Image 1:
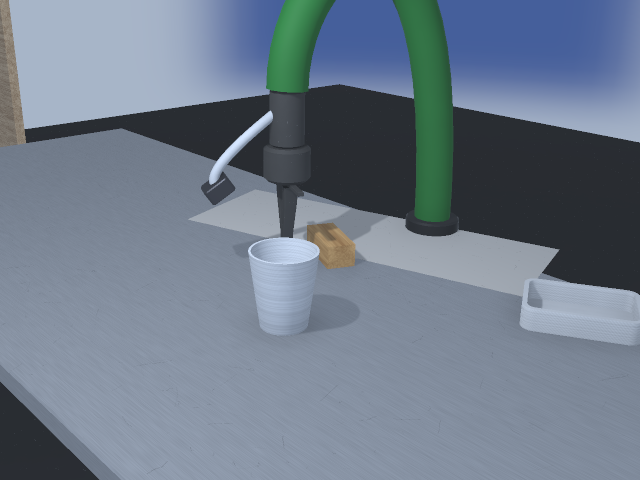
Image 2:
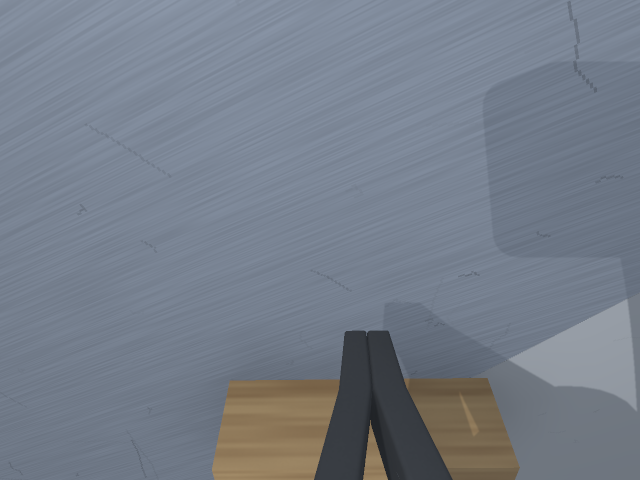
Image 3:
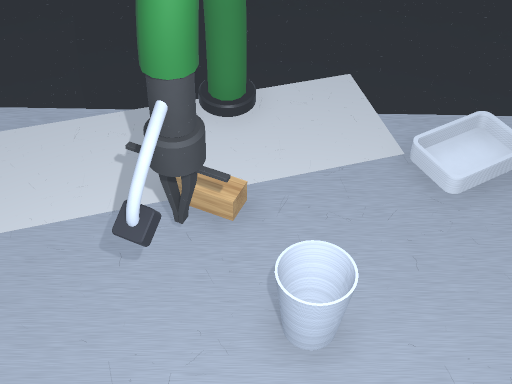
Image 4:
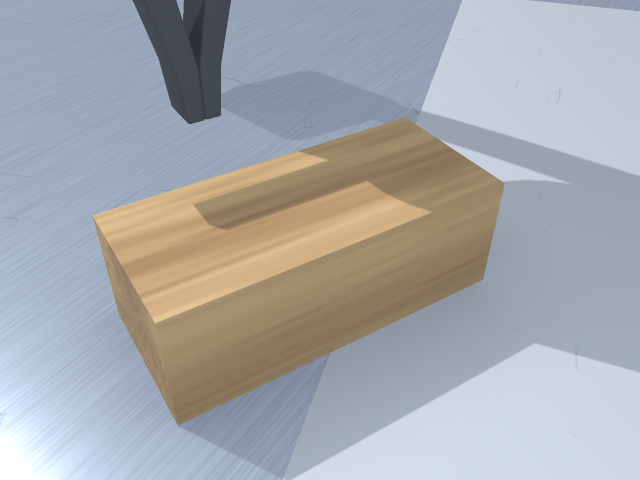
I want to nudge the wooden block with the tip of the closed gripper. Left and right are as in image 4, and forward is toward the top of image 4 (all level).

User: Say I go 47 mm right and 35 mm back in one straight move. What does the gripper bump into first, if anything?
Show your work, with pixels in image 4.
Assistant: Path of the gripper's tip: [195, 110] to [337, 167]
Height above the table: 29 mm to 29 mm
After 45 mm, a finger hits the wooden block at [318, 145].
Answer: The wooden block
